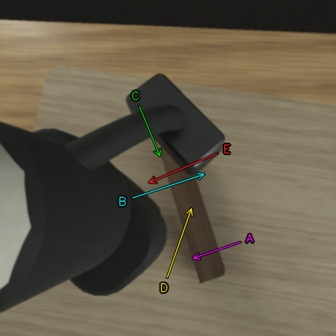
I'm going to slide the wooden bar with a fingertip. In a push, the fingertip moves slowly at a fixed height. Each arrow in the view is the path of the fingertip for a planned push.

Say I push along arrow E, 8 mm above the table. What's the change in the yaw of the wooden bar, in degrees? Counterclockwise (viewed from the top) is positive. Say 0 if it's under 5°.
42
